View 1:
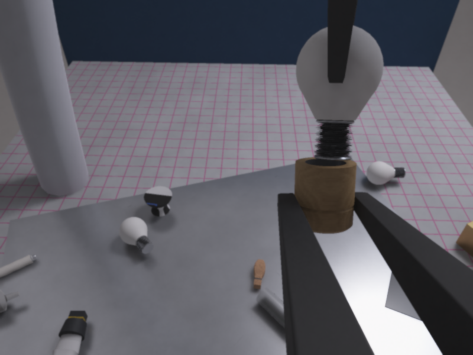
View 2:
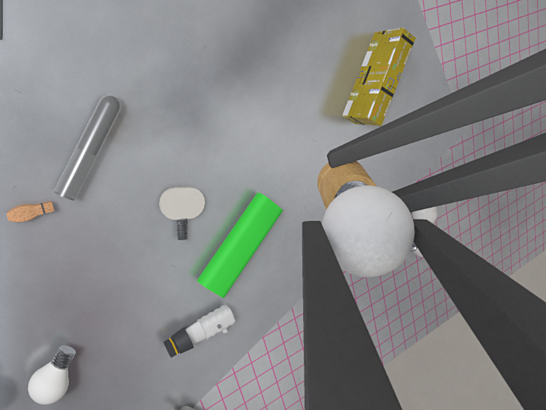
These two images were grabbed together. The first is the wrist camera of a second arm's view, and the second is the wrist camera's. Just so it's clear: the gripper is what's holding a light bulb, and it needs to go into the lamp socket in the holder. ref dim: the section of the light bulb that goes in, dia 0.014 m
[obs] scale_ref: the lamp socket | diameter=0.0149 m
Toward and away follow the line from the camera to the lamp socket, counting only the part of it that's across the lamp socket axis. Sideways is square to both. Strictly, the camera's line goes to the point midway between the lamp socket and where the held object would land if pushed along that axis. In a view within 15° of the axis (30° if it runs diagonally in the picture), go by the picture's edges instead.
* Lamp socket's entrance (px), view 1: (325, 162)
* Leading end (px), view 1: (332, 158)
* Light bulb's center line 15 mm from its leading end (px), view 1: (335, 117)
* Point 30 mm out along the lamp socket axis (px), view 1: (329, 77)
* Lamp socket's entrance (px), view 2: (352, 201)
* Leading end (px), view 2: (353, 196)
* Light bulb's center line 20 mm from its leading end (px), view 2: (361, 217)
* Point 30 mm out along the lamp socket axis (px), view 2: (370, 235)
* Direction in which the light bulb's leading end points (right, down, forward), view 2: [0.03, -0.37, 0.93]
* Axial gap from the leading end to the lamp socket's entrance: 1.4 mm
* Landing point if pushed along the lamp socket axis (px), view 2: (353, 195)
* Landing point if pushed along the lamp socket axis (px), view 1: (332, 162)

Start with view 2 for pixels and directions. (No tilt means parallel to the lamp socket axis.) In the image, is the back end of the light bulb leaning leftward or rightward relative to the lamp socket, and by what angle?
Leftward, 3°

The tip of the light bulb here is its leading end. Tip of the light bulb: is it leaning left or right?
Right.

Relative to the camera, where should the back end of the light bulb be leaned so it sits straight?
Away from the camera

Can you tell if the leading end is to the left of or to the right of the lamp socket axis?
Right

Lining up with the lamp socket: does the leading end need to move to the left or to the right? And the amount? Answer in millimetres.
1.3 mm left

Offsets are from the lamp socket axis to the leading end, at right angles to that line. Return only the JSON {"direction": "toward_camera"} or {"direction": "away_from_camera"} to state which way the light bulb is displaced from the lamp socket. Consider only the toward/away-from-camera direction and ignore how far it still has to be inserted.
{"direction": "toward_camera"}

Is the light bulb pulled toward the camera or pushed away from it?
pulled
